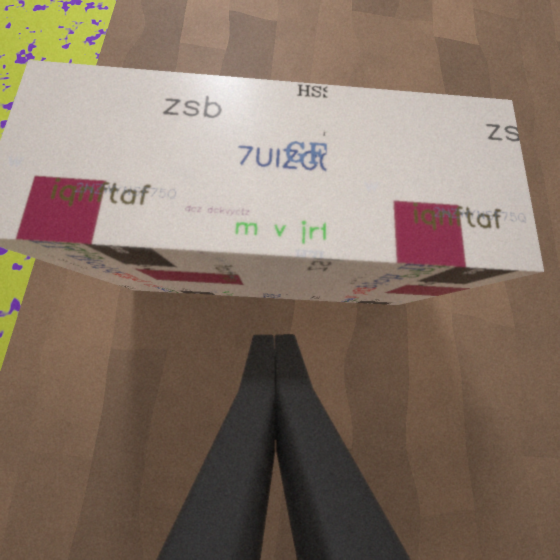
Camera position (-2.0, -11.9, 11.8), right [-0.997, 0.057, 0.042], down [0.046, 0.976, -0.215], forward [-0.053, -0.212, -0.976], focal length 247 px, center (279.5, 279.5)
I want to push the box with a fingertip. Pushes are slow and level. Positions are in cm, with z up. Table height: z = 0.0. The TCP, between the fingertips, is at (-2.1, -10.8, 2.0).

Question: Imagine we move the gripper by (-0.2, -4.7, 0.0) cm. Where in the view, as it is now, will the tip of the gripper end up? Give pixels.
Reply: (272, 243)

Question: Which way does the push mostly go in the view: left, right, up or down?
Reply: up

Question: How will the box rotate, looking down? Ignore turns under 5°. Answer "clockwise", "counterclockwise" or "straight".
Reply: straight
